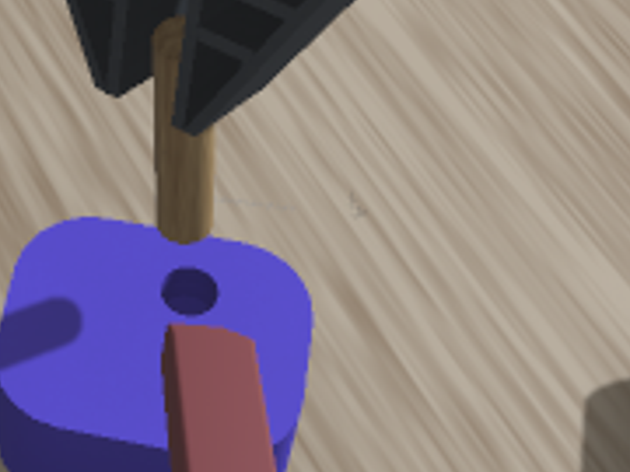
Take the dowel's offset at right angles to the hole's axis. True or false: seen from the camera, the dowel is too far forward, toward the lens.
False

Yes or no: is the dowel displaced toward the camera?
No

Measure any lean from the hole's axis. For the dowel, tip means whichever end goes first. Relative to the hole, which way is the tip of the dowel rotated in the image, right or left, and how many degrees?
Right, 4 degrees

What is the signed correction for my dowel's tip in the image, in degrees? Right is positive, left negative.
-4°

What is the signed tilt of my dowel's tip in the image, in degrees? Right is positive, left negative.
4°

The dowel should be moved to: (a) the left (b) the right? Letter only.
b

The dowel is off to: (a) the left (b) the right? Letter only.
a

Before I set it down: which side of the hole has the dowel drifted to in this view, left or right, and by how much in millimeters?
Left, 2 millimeters
